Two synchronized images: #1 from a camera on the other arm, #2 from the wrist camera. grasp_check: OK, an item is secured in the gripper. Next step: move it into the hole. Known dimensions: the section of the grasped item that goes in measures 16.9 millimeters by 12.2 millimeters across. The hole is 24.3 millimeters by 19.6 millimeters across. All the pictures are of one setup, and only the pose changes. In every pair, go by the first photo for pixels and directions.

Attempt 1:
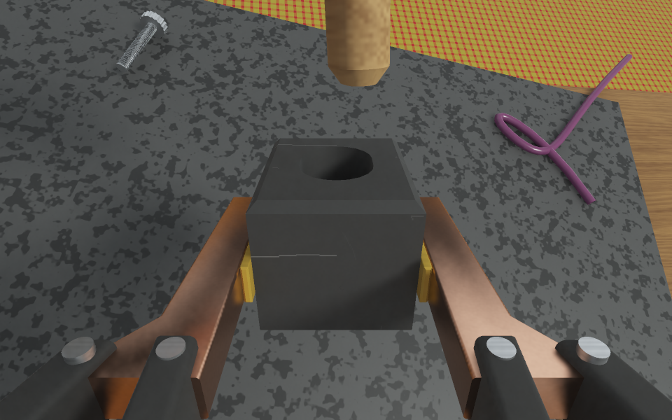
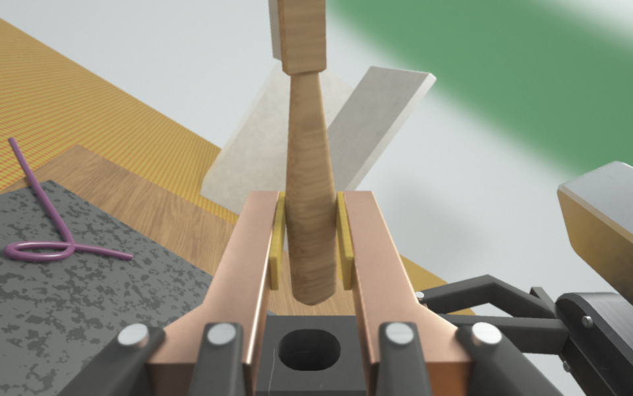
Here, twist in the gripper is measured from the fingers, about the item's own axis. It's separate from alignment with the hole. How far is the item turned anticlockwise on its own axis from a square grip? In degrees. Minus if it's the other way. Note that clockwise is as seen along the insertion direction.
+26
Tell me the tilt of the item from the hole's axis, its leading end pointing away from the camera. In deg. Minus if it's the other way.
-2
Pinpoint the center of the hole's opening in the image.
[336, 161]
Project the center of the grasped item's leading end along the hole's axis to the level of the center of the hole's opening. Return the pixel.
[356, 164]

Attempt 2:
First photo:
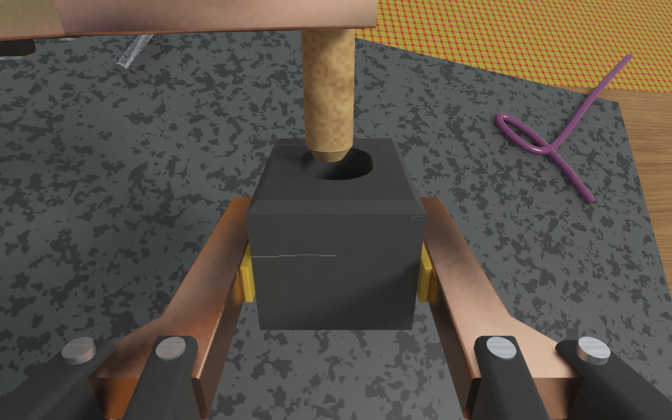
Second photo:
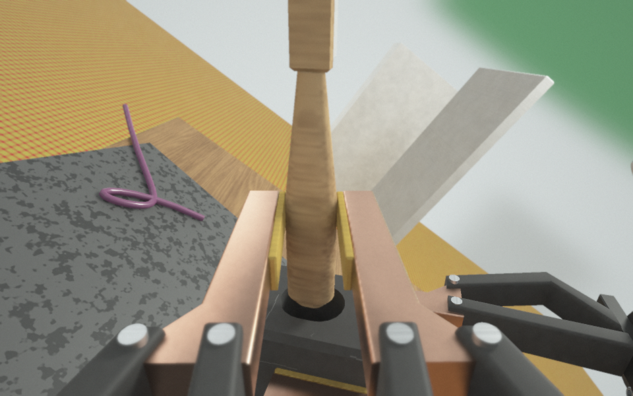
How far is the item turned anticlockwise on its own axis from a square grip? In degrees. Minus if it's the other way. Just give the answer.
-15
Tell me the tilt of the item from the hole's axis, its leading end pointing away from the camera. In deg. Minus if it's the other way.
0
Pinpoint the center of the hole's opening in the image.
[336, 161]
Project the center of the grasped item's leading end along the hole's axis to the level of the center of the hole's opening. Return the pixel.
[329, 161]
